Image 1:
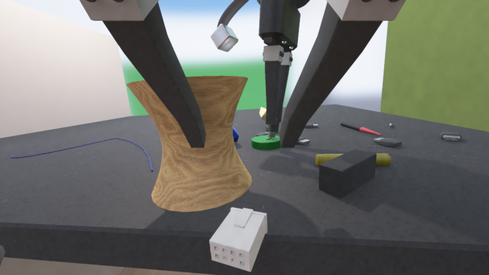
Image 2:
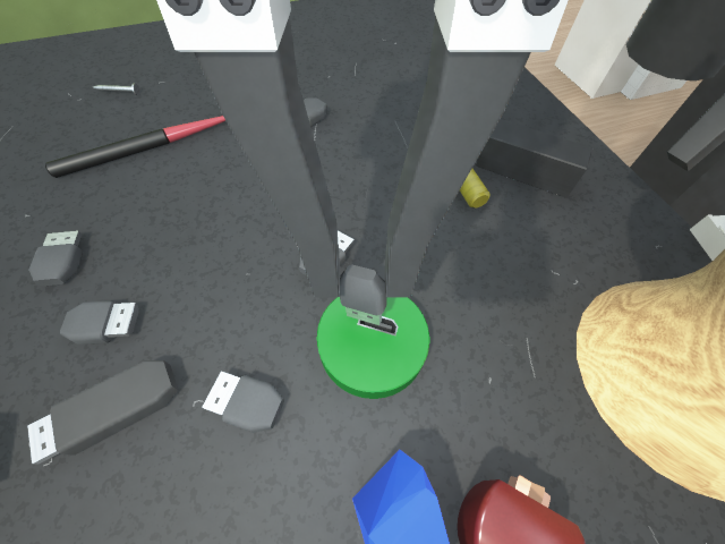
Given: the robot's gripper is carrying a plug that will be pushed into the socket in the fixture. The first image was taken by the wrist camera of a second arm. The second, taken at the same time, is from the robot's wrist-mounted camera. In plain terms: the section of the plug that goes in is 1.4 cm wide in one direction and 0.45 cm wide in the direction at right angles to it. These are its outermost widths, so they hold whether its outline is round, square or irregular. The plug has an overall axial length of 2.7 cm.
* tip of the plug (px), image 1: [271, 137]
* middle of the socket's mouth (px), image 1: [269, 139]
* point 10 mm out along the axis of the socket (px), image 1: [268, 132]
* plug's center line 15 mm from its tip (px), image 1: [273, 127]
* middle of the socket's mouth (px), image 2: [378, 323]
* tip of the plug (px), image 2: [365, 316]
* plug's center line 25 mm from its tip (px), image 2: [360, 276]
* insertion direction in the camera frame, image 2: [-0.01, 0.52, 0.85]
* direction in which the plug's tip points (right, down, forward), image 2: [0.07, 0.66, 0.75]
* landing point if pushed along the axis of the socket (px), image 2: [365, 318]
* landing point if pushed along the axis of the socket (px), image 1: [271, 138]

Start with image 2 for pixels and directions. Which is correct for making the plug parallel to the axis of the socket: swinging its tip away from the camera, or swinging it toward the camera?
away

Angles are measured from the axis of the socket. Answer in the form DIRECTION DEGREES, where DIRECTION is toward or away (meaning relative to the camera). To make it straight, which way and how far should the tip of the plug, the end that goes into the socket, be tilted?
away 10

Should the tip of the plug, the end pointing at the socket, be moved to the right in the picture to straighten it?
No

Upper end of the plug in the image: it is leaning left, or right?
left

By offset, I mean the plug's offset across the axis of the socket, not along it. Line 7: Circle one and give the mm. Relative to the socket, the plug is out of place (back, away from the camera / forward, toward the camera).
Back, away from the camera, 2 mm

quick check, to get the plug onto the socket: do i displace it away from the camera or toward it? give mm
toward the camera, 2 mm

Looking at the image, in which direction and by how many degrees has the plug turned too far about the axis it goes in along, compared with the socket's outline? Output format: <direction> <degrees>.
clockwise 4

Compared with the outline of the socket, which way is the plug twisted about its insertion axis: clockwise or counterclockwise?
It's twisted clockwise.
